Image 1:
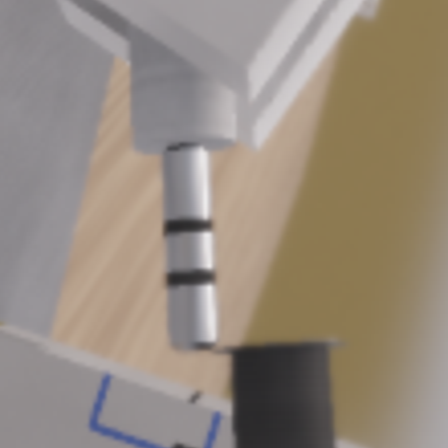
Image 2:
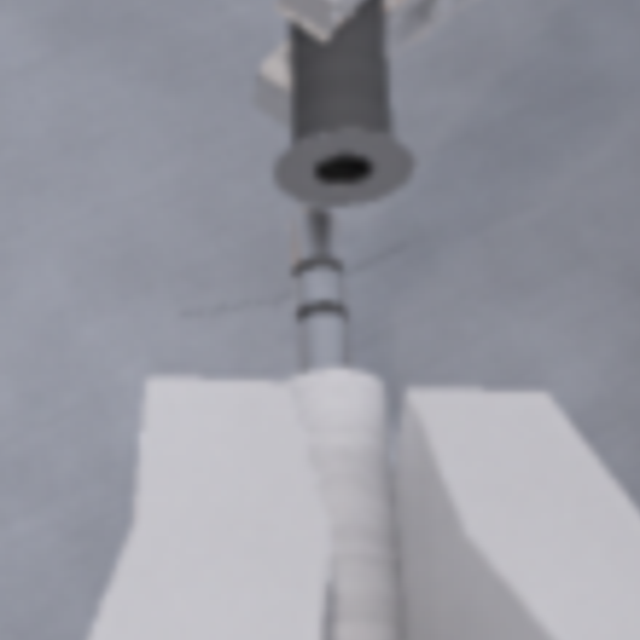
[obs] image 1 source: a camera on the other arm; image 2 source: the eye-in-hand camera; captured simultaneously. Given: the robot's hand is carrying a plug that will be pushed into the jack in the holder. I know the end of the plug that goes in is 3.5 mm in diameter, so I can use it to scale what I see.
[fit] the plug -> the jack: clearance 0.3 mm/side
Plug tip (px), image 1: [194, 351]
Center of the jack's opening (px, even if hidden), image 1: [278, 348]
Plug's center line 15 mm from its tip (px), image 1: [183, 132]
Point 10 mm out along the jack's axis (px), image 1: [269, 198]
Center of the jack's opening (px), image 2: [343, 169]
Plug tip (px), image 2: [313, 216]
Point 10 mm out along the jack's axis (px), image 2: [349, 298]
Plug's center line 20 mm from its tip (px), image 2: [333, 476]
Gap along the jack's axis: 0.2 mm
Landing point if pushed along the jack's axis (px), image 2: [313, 213]
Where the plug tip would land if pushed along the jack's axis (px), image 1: [194, 354]
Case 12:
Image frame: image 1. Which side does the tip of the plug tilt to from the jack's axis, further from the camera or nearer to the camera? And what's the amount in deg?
2.0° further
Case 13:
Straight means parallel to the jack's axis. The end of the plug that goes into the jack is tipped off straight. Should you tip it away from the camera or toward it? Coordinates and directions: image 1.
toward
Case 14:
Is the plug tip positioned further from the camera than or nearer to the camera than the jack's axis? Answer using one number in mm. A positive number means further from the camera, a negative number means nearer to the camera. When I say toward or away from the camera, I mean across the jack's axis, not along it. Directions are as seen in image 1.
1.2
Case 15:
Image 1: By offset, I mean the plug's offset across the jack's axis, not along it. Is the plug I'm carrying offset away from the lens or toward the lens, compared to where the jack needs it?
It's offset away from the lens.
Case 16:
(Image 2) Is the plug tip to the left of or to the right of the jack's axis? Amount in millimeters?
2.2 mm left
